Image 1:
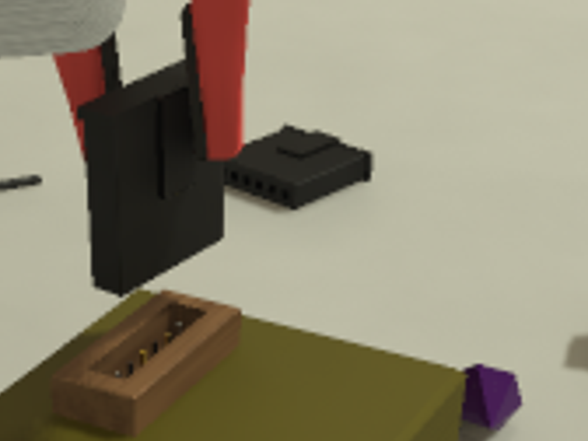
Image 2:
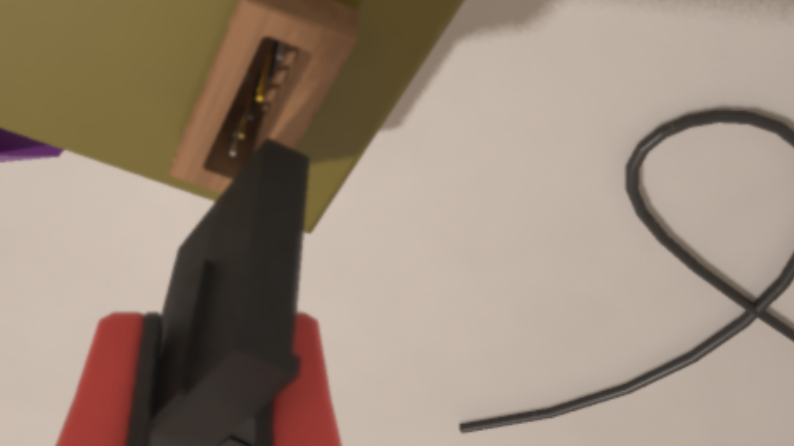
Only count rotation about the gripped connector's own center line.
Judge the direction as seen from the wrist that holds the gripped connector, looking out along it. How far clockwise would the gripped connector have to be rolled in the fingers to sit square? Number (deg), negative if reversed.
-28.9

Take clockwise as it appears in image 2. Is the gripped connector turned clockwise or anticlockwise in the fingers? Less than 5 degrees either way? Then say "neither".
clockwise

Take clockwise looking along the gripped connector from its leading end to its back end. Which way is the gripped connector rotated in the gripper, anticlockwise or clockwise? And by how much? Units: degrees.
anticlockwise, 28.9 degrees
